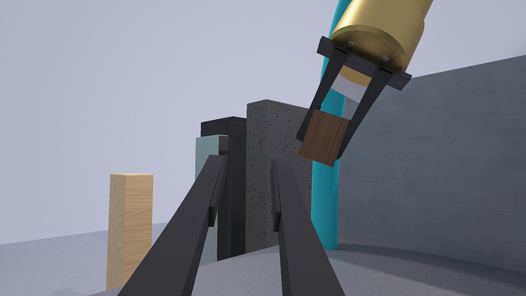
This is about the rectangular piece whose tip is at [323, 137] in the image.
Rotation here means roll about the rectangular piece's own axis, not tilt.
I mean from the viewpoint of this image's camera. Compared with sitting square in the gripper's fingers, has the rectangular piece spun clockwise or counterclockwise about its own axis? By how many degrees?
counterclockwise, 8.4°
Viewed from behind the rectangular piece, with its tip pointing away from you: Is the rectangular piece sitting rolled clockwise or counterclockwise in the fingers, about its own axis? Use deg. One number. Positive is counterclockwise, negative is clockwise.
-8.4
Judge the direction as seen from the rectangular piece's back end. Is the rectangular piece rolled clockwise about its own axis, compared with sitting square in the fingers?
yes
